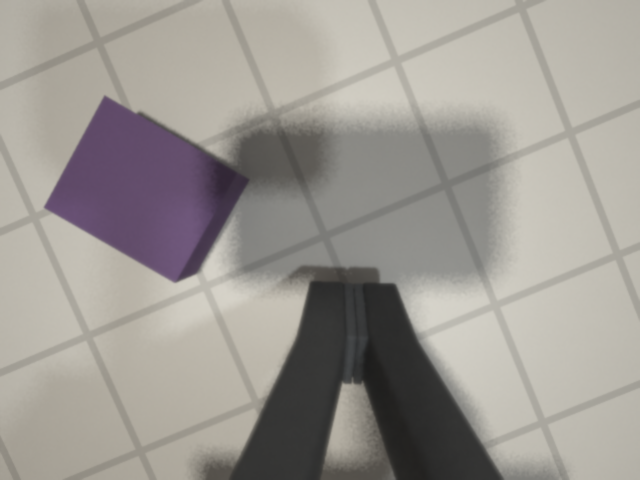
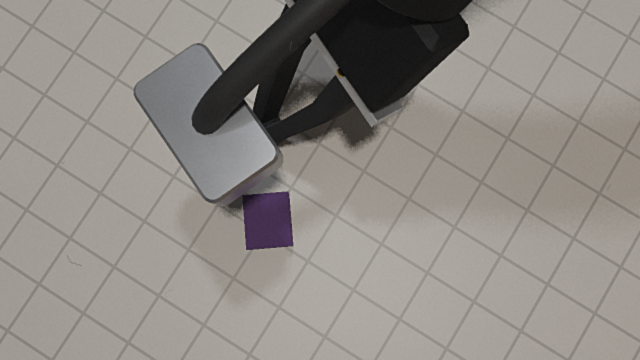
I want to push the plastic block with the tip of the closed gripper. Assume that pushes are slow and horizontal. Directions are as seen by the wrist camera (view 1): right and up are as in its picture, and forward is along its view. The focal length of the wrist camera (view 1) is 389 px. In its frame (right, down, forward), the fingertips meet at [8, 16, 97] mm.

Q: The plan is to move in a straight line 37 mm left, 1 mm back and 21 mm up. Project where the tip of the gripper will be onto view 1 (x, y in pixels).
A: [201, 220]

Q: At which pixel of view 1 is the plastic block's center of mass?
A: [154, 192]

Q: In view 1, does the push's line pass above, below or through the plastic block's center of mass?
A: Through it

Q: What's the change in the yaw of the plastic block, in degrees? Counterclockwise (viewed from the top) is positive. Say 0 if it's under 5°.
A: 0

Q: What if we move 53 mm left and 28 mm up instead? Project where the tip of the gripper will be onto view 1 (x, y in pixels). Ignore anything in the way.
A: [138, 195]

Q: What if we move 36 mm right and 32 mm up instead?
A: [495, 176]
